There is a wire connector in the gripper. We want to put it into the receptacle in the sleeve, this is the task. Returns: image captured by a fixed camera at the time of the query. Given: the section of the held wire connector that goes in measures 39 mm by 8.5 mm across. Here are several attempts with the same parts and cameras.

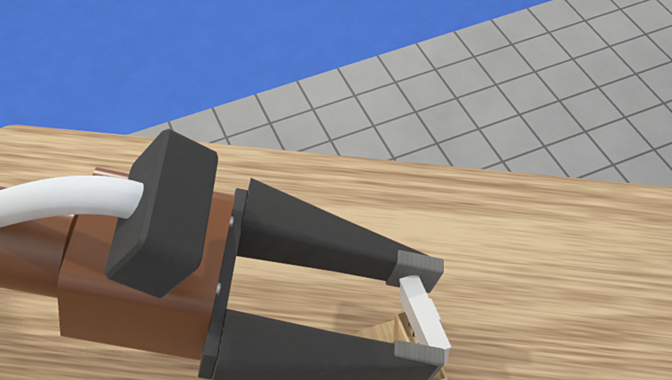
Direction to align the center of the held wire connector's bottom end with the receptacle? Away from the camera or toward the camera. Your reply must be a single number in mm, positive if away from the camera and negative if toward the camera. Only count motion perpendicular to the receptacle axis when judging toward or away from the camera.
0
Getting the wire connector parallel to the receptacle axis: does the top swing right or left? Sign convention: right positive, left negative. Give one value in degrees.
0.1
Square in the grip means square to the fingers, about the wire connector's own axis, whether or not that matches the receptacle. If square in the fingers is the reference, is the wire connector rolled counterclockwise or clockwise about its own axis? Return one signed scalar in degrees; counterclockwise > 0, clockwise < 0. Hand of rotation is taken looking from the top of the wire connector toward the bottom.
22.6
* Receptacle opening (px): [420, 345]

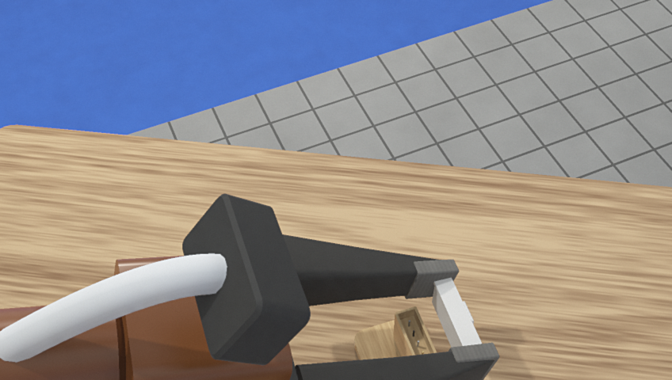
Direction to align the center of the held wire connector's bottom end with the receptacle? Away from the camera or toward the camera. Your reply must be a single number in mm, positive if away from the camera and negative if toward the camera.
-9
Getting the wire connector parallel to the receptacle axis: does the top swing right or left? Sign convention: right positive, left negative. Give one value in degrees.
-1.3
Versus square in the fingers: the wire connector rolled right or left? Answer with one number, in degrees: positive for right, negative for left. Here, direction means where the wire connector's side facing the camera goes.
0.0
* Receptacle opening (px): [420, 345]

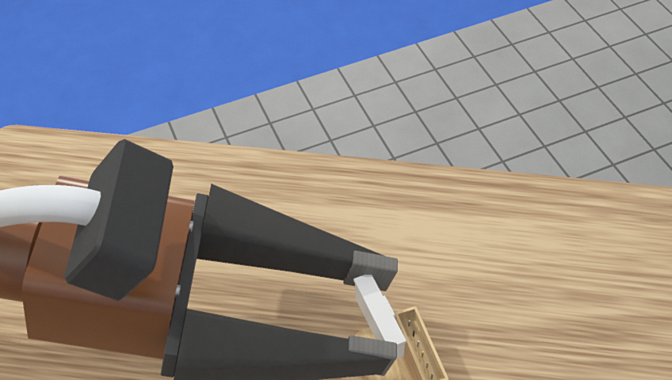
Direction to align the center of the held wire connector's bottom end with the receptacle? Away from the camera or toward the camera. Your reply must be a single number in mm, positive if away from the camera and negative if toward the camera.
-7
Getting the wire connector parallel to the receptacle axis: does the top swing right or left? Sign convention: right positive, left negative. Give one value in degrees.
0.0
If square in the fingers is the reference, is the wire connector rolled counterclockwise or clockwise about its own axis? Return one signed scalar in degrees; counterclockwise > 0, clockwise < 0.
25.8
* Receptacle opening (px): [420, 345]

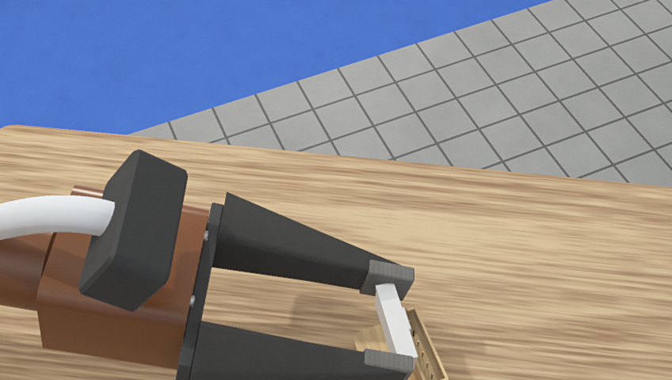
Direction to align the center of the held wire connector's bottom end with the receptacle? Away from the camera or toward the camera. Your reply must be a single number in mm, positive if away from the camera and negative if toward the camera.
-1
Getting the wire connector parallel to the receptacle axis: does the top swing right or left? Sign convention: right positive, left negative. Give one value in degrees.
-2.3
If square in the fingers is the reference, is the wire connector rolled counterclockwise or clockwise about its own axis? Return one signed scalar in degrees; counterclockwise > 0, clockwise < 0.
17.7
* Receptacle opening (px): [420, 345]

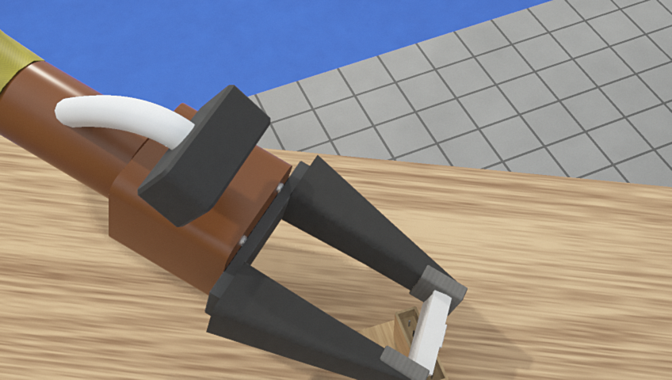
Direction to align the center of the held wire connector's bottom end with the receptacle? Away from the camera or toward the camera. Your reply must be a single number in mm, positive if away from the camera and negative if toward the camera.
0
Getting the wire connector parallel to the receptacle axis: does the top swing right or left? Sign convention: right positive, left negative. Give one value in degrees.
-17.4
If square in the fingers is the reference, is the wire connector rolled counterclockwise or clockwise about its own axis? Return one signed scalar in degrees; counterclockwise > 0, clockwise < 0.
10.5
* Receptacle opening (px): [420, 345]

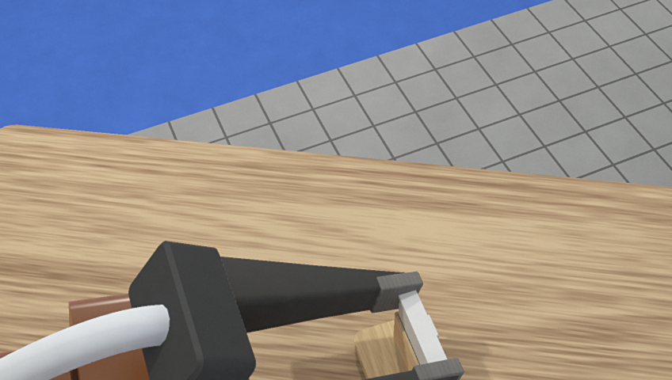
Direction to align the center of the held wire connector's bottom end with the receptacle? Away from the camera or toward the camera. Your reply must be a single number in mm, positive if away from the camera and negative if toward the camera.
0
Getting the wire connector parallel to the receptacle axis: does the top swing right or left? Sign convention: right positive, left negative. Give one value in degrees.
0.0
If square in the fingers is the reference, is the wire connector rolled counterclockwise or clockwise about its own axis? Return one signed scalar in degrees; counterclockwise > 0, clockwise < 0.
0.0
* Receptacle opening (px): [420, 345]

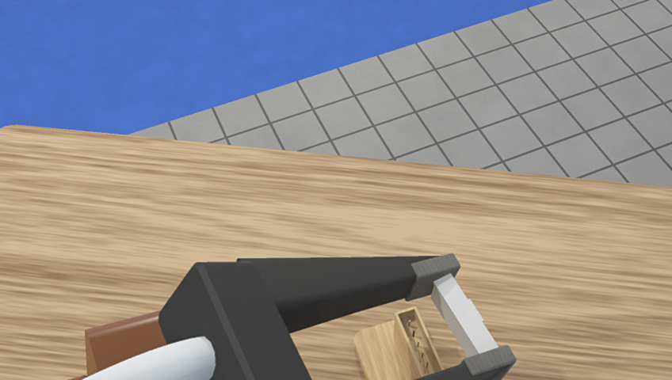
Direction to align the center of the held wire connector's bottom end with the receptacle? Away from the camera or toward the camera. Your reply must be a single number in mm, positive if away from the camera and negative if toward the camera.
3
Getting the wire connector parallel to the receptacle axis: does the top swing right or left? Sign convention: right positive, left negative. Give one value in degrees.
-3.8
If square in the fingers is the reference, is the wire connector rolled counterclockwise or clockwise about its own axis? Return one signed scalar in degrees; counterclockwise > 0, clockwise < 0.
4.2
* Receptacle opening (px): [420, 345]

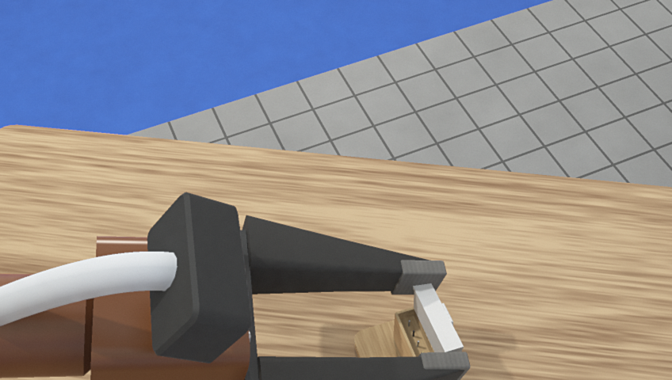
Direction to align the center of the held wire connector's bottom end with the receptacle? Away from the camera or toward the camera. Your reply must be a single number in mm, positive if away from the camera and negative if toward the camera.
-5
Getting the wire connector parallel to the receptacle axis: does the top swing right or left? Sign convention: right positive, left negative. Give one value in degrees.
3.4
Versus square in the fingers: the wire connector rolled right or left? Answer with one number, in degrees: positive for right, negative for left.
9.8
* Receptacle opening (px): [420, 345]
